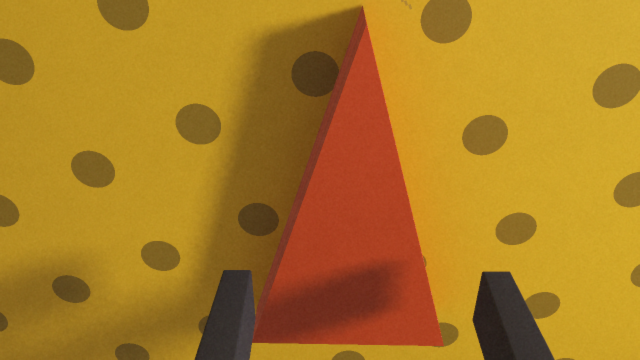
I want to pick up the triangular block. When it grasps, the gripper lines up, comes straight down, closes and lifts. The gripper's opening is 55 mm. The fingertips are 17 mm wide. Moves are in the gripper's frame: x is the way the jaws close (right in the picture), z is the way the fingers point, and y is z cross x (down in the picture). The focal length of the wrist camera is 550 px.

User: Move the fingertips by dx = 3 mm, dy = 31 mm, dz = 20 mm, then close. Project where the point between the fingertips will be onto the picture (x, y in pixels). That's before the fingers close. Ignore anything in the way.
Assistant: (368, 323)

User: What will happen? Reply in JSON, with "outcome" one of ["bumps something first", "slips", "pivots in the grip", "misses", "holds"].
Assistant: {"outcome": "bumps something first"}

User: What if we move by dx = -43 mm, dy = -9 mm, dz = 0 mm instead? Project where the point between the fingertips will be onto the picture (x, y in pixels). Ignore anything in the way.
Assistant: (188, 266)

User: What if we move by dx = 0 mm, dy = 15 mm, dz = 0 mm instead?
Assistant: (362, 338)
